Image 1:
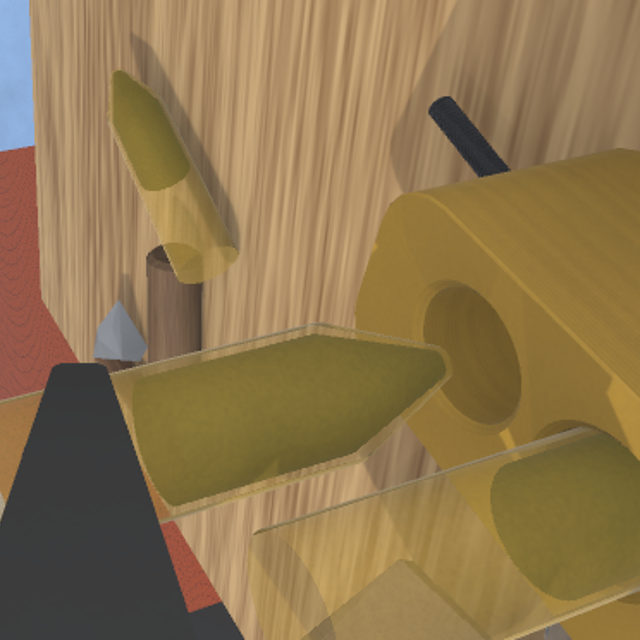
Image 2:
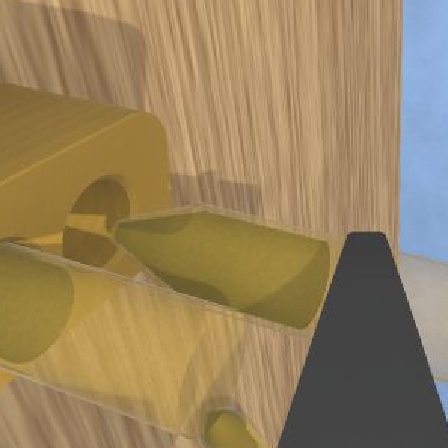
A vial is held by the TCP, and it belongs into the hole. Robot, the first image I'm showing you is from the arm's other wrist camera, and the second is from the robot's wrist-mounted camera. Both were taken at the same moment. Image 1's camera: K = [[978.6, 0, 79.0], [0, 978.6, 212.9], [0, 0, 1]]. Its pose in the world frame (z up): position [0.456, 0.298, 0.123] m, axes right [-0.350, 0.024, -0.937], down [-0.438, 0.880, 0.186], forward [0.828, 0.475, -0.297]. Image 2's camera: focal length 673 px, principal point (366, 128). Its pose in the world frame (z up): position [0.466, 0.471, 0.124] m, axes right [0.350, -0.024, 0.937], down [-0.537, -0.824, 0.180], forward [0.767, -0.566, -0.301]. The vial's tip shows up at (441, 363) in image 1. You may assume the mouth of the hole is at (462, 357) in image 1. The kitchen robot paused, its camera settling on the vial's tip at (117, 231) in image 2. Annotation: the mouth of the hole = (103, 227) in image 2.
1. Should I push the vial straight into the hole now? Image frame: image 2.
Yes. It's lined up and straight, so push it straight in.
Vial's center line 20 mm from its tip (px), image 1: (313, 398)
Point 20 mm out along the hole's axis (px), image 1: (337, 392)
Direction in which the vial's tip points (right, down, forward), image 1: [0.94, -0.18, 0.30]
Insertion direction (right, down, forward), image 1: [0.94, -0.19, 0.30]
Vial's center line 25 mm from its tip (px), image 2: (228, 261)
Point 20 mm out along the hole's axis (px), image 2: (189, 250)
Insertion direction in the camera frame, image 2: [-0.94, -0.18, 0.30]
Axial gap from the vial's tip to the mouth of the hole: 3.5 mm
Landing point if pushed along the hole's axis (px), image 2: (103, 227)
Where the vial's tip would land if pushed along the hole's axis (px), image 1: (462, 357)
